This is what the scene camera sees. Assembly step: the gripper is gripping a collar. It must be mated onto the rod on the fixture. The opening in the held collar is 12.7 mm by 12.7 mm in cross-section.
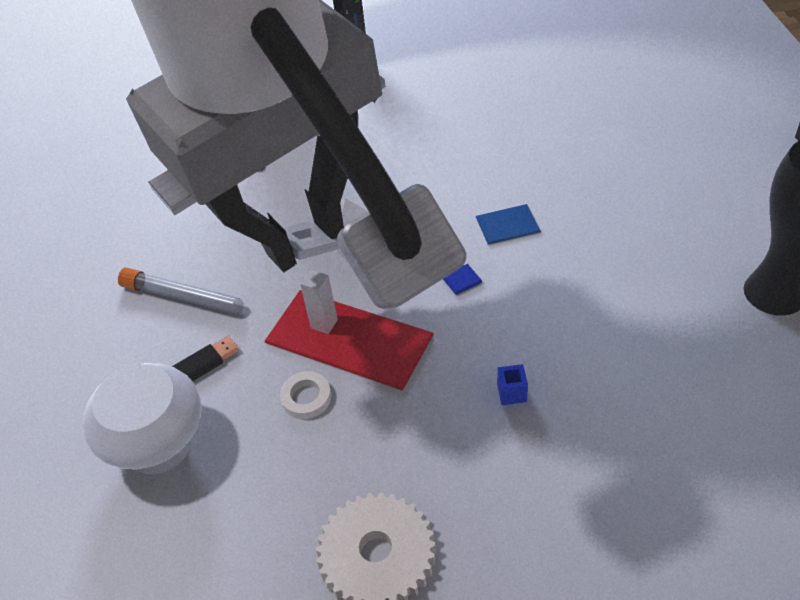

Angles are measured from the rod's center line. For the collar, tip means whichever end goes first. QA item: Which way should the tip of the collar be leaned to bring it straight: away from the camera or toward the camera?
The tip should be leaned 16° away from the camera.
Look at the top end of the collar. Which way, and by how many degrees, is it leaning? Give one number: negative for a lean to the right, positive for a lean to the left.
-12°
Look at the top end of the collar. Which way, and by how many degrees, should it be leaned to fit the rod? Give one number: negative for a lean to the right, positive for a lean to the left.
+12°
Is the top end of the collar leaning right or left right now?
Right
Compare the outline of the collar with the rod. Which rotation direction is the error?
Clockwise
